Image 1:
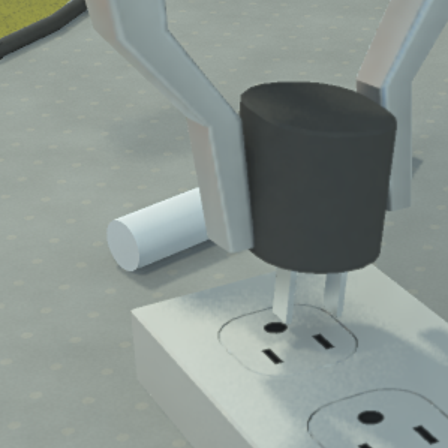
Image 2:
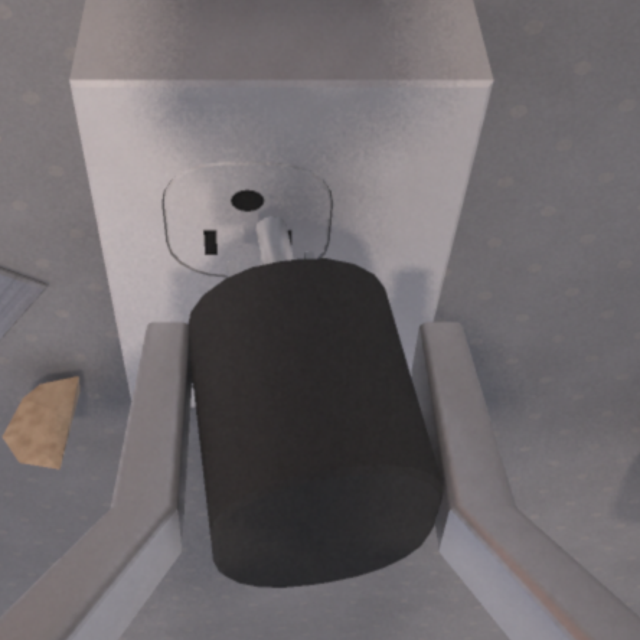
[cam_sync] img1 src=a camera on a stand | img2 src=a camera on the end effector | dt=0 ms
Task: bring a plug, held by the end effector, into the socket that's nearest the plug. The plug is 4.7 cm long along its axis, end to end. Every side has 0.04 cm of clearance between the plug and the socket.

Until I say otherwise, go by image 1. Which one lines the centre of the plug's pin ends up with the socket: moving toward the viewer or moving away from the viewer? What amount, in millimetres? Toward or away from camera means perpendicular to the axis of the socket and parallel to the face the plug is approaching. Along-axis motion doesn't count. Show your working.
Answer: Image 1: tip at (296,305), socket at (287,338)
Image 2: tip at (270,247), socket at (247,223)
Let g be the gap along the axis, d the offset away from image 1's camera, and s the offset to the right in image 1
s ≈ 2.3 mm
In image 1 it looks 7.4 mm out along the axis: 0.87 g + 0.5 d = 7.4
In image 2 it looks 3.7 mm out along the axis: 0.78 g - 0.57 d + 0.27 s = 3.7
Solving: g = 6.5 mm, d = 3.5 mm
So: toward, 3.5 mm
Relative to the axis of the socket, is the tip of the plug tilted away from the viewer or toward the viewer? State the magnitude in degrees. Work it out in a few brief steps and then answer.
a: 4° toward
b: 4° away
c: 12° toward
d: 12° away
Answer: If it were straight, the plug would be seen about 61° from end-on
It's seen about 65° from end-on
Its rear end leans 65 - 61 = 4° away from the viewer, so its tip points toward the viewer
So: a
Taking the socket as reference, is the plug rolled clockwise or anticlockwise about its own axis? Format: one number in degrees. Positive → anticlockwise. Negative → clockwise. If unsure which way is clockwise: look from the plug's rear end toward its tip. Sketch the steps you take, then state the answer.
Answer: Across its tip, its midline runs from (268,309) to (324,302)
Matched to the socket, that would run from (268,309) to (324,302)
So it's rolled about 0°
So: 0
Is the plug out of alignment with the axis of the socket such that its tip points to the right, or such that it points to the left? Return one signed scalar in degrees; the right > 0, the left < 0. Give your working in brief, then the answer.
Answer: Tip at (296,305)
30 mm back along its center line: (310,180)
If it were straight, that would be at (292,183)
The difference has a component of 18.3 px to the right
At about 4.65 px/mm, that's 18.3 / 4.65 = 3.9 mm
Its rear end leans asin(3.9 / 30) = 7° that way, so its tip points to the left
So: -7
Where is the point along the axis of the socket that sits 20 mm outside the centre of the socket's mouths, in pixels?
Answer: (284,259)
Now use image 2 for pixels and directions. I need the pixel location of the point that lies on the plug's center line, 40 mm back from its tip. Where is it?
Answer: (317,485)
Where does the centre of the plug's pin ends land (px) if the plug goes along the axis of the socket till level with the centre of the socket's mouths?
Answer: (269,215)
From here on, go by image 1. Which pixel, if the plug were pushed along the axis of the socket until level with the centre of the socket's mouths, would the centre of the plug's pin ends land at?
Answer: (297,330)
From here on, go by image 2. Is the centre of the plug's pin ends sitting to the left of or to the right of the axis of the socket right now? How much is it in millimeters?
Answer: right, 3.6 mm
